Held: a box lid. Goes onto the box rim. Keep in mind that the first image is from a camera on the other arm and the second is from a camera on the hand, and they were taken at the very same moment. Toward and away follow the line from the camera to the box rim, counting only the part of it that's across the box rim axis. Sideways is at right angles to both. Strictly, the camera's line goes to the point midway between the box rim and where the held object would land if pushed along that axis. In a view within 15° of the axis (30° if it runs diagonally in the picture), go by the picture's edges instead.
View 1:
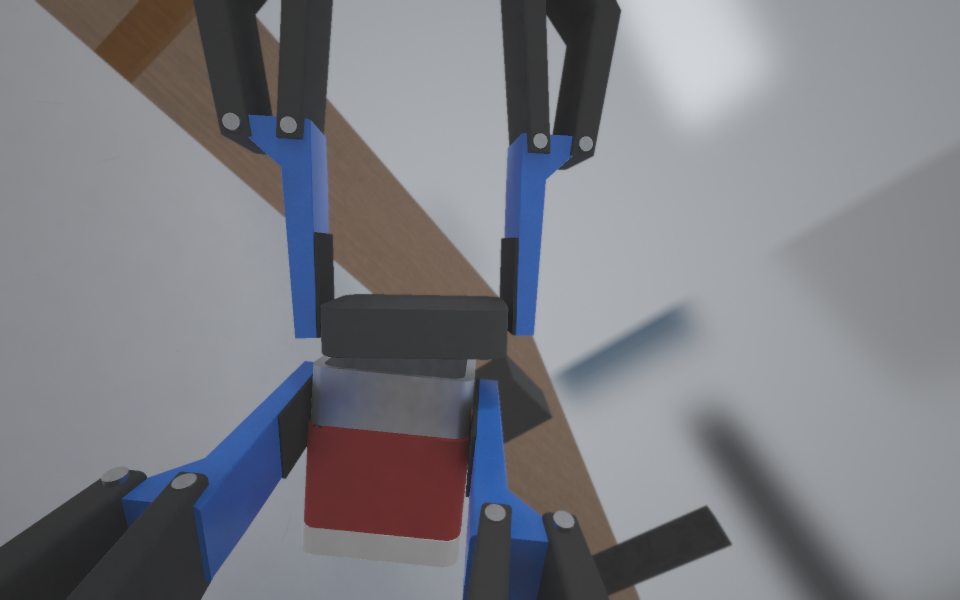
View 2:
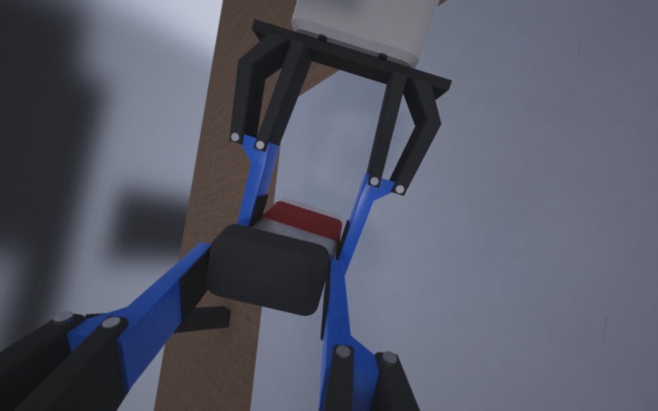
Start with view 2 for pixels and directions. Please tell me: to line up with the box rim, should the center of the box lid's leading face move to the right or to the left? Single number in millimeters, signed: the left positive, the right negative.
-7.2
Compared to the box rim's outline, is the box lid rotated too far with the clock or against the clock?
against
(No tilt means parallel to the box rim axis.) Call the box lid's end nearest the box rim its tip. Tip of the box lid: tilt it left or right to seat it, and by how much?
Right by 5°
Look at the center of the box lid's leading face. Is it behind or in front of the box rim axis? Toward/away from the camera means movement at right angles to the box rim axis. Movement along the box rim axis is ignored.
In front
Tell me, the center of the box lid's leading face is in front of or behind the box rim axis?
In front
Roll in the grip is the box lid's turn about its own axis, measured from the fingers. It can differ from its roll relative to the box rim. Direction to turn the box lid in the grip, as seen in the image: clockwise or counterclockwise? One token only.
counterclockwise
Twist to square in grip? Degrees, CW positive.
-7°
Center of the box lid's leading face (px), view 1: (419, 344)
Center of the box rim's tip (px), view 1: (401, 360)
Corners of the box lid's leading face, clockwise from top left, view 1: (314, 357), (349, 332), (500, 334), (509, 360)
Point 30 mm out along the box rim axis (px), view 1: (407, 278)
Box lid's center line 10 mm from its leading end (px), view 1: (419, 316)
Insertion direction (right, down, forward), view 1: [-0.10, 0.98, 0.14]
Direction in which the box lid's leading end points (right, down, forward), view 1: [-0.02, 0.99, 0.13]
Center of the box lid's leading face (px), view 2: (272, 262)
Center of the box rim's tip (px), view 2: (286, 264)
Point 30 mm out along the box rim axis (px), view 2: (270, 294)
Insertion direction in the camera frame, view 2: [0.11, -0.29, 0.95]
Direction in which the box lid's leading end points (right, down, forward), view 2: [0.03, -0.32, 0.95]
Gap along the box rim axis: 7.5 mm
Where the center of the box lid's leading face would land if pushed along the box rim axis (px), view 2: (276, 256)
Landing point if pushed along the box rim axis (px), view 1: (417, 365)
